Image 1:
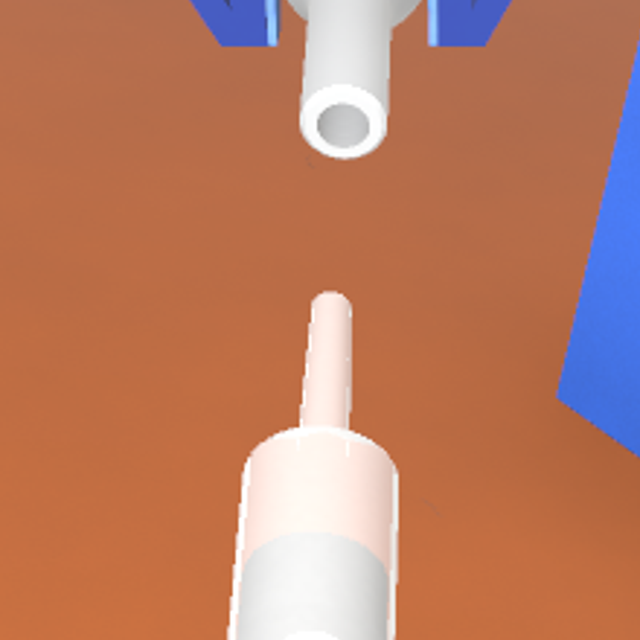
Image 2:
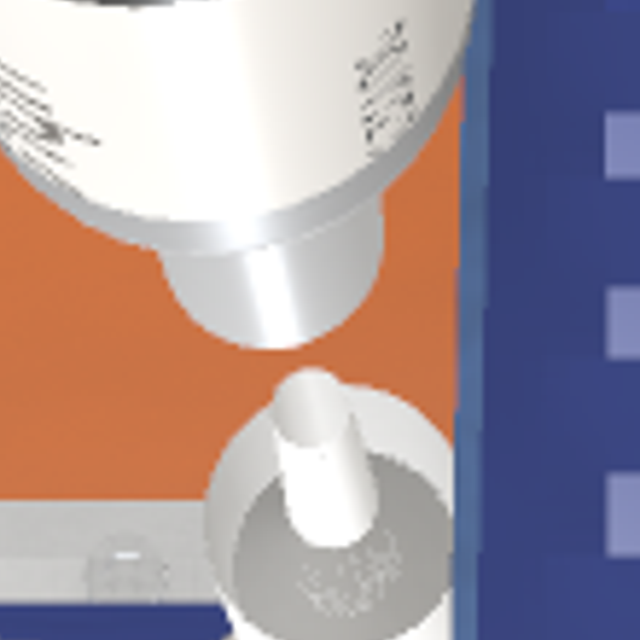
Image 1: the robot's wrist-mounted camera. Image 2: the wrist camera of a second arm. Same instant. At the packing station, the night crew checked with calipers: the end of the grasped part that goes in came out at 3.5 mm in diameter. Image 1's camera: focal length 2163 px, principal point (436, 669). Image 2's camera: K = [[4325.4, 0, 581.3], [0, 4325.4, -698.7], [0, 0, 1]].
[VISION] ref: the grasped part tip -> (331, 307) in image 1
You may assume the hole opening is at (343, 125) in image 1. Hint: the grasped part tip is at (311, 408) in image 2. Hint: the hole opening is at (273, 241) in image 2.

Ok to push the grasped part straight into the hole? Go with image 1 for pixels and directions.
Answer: Yes. It's lined up and straight, so guide it straight in.
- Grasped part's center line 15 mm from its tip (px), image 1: (323, 453)
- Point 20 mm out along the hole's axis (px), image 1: (333, 292)
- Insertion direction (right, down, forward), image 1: [0.01, -0.76, 0.65]
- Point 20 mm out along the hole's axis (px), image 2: (309, 397)
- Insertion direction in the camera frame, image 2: [0.00, -0.46, -0.89]
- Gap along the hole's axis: 21.7 mm
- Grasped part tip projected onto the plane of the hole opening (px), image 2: (272, 241)
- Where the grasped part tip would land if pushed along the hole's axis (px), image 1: (342, 125)
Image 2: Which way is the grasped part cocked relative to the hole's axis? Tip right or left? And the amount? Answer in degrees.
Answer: 0 deg
